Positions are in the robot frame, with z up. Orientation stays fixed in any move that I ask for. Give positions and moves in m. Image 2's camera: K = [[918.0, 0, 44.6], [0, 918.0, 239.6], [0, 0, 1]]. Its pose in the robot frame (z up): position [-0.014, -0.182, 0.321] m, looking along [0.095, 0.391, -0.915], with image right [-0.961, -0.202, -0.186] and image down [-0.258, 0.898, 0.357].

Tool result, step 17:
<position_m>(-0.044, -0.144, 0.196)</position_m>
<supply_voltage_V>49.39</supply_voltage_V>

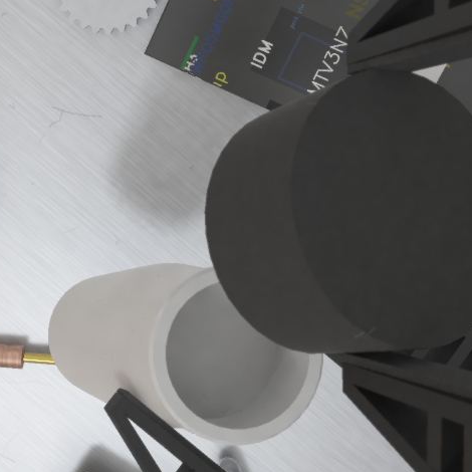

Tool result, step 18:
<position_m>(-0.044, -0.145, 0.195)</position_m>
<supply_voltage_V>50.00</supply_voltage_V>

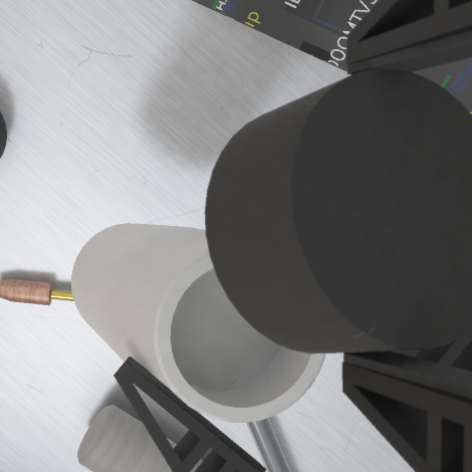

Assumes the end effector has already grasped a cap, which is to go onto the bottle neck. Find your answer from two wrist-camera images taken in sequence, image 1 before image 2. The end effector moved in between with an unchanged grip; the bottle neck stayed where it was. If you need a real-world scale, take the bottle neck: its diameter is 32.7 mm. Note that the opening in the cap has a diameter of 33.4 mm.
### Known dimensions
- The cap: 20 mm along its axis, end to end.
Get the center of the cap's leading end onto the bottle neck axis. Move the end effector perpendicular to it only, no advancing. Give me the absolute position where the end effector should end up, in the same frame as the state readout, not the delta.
(-0.048, -0.127, 0.202)

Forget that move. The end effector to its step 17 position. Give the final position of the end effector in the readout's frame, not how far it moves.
(-0.044, -0.144, 0.196)
